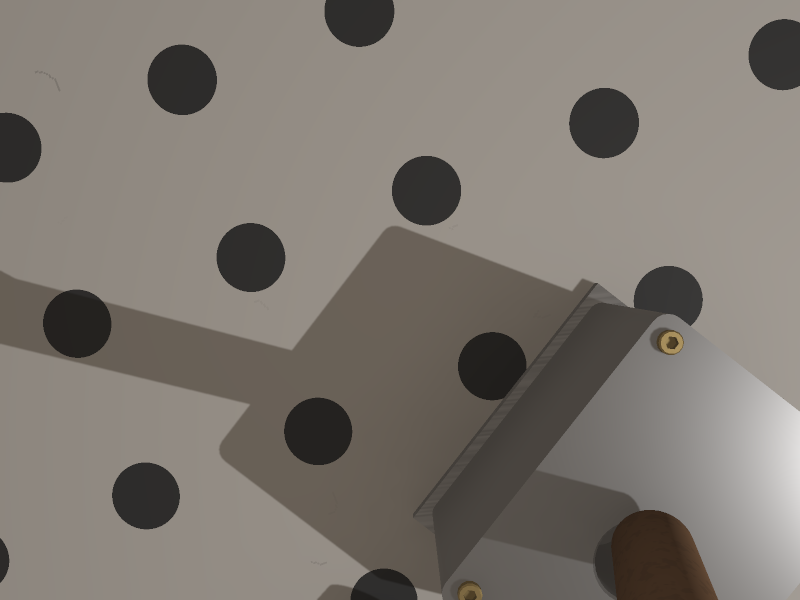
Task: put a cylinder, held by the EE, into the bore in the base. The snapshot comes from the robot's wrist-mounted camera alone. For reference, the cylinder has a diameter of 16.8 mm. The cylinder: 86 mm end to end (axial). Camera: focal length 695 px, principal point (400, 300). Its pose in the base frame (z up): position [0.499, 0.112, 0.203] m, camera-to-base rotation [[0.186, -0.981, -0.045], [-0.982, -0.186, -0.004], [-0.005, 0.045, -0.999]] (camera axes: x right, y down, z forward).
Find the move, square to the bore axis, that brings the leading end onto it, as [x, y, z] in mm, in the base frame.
[-5.5, 0.5, 0.0]

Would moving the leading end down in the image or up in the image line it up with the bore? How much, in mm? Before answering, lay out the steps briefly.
Leading end at (652, 549), bore at (636, 562)
Gap along the axis ≈ 5.5 mm
Pushed straight in, it lands at (643, 539)
Its miss has a component of 23.7 px up in the image
Scale that way ≈ 4.49 px/mm
Offset = 23.7 / 4.49 = 5.3 mm
Answer: 5.3 mm down

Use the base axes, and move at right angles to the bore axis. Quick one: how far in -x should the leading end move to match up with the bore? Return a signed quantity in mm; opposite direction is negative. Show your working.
Move right ≈ -1.6 mm, along [0.19, -0.98, 0.00]
Move down in the image ≈ 5.3 mm, along [-0.98, -0.19, 0.00]
x: -1.6 × 0.19 + 5.3 × -0.98 = -5.5 mm
Answer: 5.5

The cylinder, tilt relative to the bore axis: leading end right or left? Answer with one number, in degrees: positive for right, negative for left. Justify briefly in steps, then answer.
Leading end at (652, 549)
20 mm back along its center line: (663, 592)
If it were straight, that would be at (692, 593)
The difference has a component of 27.0 px left
At about 5.49 px/mm, that's 27.0 / 5.49 = 4.9 mm
Its rear end leans asin(4.9 / 20) = 14° that way, so its leading end points right
Answer: 14

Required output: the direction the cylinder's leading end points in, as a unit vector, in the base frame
[0.05, -0.24, -0.97]
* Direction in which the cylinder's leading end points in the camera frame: [0.25, -0.05, 0.97]
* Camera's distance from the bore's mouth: 17.1 cm
